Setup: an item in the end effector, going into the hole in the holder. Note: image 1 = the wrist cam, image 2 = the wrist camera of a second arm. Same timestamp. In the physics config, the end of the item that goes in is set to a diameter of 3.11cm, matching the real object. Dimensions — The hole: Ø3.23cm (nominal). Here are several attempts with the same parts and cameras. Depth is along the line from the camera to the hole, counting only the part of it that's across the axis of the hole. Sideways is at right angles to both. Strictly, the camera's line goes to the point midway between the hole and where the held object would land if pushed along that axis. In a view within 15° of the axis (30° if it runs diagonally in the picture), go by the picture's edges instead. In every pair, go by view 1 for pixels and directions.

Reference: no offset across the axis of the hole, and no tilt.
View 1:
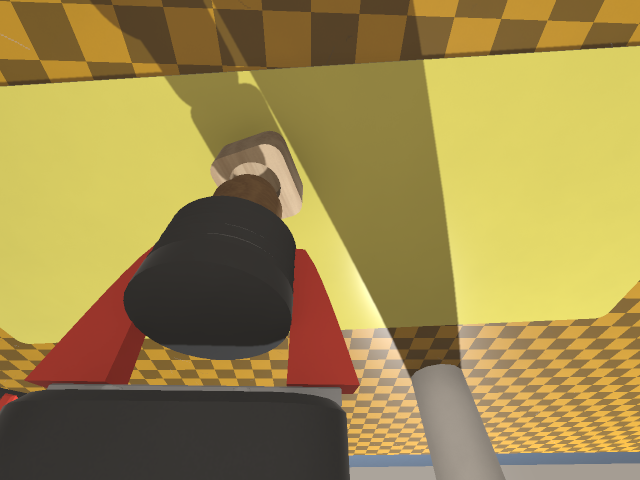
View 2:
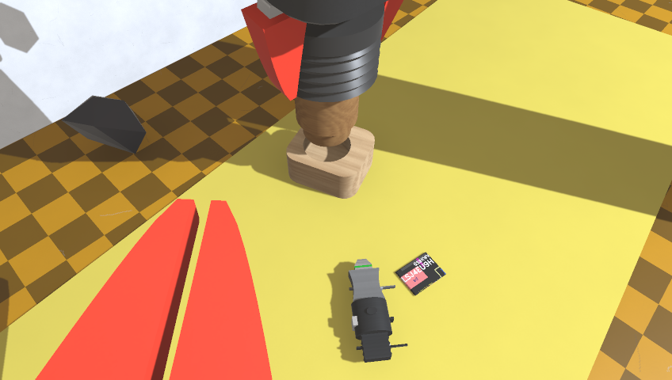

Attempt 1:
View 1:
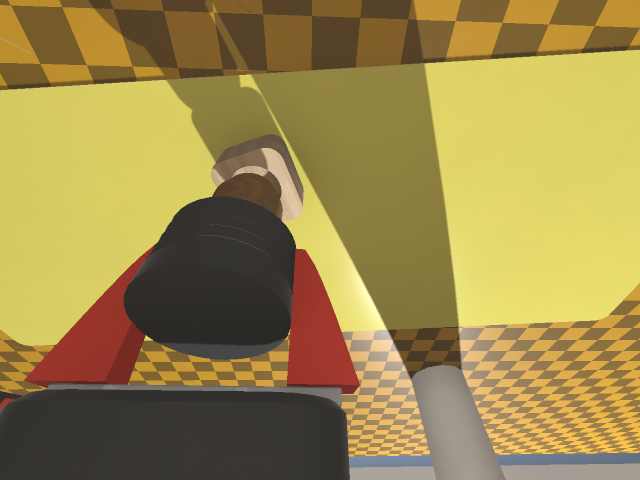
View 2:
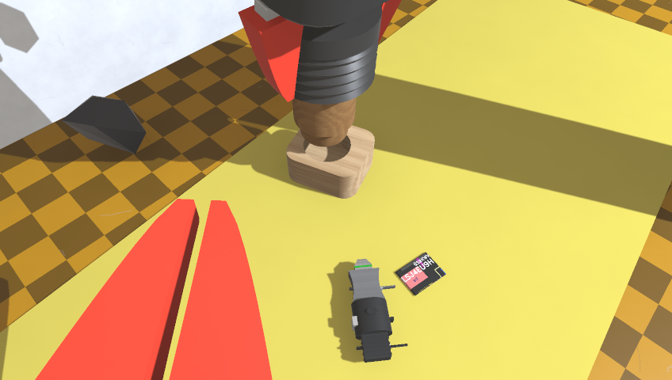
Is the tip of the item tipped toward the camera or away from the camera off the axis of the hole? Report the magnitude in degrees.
toward, 1°
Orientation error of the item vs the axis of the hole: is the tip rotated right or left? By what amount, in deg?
0°
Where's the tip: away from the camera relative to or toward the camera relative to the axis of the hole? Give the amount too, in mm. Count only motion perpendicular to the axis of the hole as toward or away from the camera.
toward, 2.3 mm
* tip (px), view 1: (252, 195)
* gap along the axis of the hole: 11.2 mm

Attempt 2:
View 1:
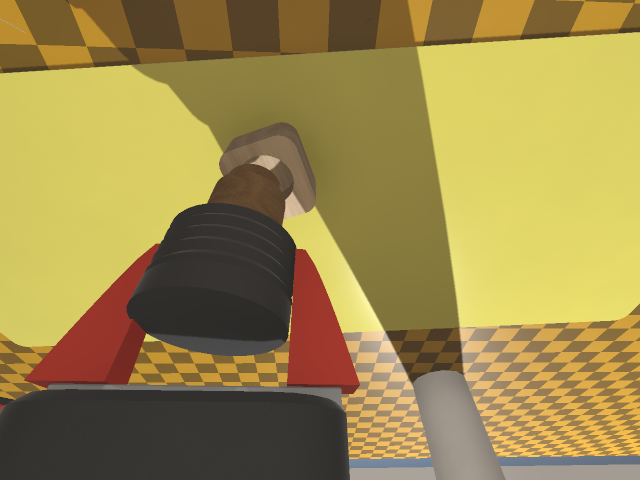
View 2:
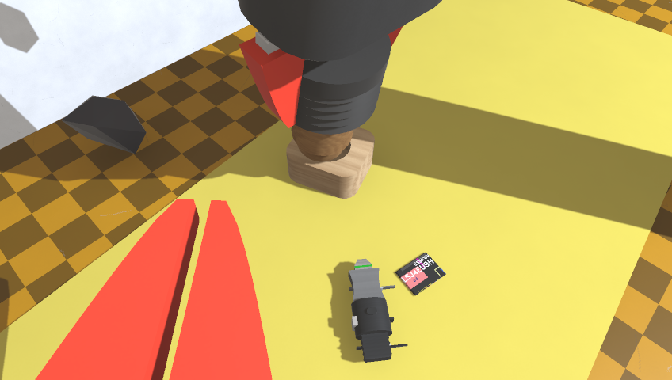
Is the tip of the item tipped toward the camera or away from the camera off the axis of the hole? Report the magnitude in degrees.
toward, 10°
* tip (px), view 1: (254, 185)
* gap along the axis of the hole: 5.4 mm
